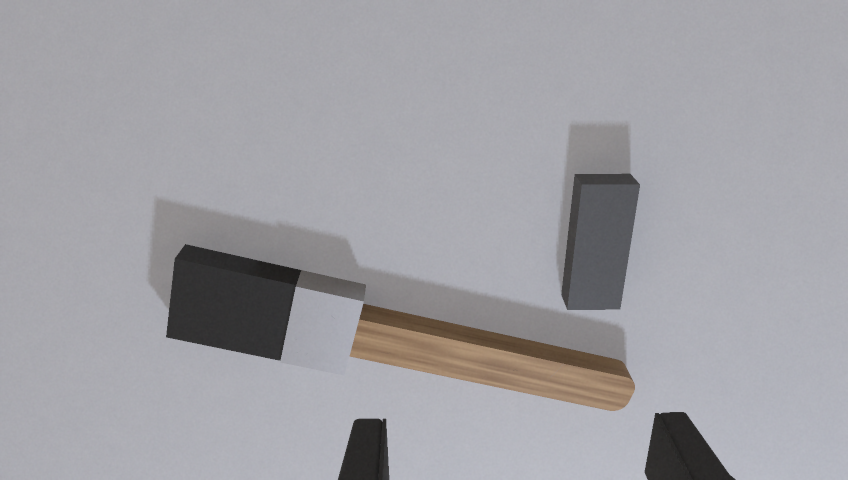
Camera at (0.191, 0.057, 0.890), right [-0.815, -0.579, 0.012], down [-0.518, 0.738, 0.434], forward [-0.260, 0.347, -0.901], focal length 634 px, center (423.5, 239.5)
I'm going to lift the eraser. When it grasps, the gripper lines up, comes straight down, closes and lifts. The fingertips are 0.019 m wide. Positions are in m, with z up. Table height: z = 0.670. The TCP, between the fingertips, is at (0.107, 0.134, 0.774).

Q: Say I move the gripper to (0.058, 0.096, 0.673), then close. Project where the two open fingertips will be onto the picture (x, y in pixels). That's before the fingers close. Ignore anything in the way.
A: (560, 250) and (724, 247)

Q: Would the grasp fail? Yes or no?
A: No
